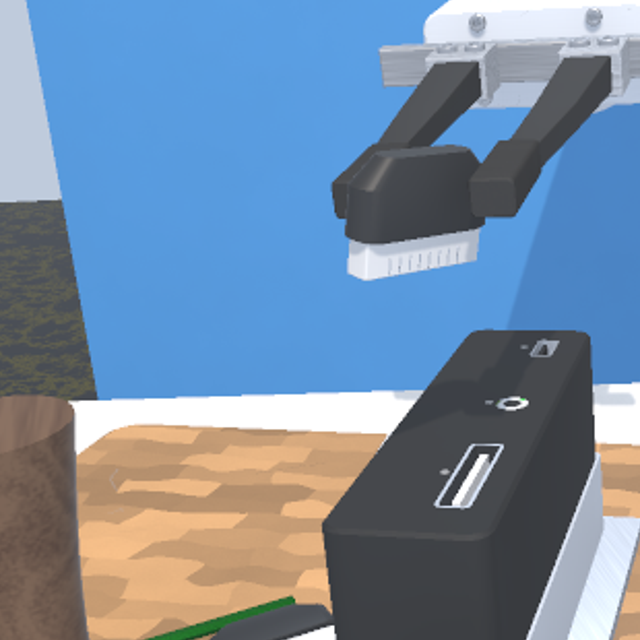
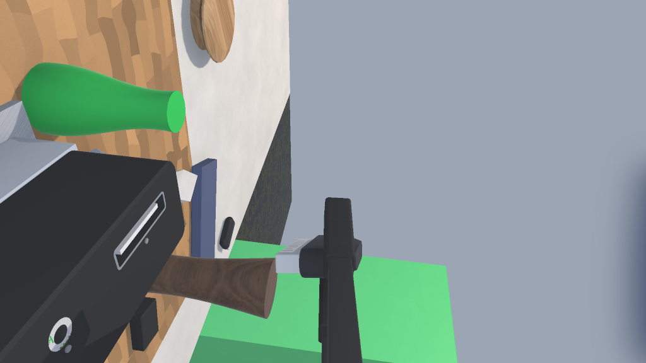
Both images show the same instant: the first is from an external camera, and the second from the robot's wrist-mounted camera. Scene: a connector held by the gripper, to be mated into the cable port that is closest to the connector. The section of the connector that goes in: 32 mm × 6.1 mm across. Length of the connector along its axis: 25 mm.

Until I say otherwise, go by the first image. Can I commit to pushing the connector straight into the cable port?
No. Swing the connector's rear end 10° to the left and 2° further from the camera, pivoting on its leading end. Twist it 32° anticlockwise, as seen from its rear end. Shift the connector 8.6 mm to the right and 1.5 mm further from the camera. Then slide it straight in.
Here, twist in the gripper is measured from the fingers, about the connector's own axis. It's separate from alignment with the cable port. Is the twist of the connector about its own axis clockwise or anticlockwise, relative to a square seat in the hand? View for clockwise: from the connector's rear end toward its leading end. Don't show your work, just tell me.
clockwise
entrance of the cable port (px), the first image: [470, 474]
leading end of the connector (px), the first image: [414, 266]
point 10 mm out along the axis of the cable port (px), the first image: [467, 433]
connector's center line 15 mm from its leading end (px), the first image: [420, 198]
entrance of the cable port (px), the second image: [142, 227]
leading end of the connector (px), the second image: [288, 254]
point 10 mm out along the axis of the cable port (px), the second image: [170, 230]
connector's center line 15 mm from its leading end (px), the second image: [330, 254]
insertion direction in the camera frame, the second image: [-0.99, -0.11, 0.07]
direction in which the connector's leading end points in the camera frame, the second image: [-0.98, 0.02, 0.18]
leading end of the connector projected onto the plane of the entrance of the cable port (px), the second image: [152, 236]
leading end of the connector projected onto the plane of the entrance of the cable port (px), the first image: [433, 480]
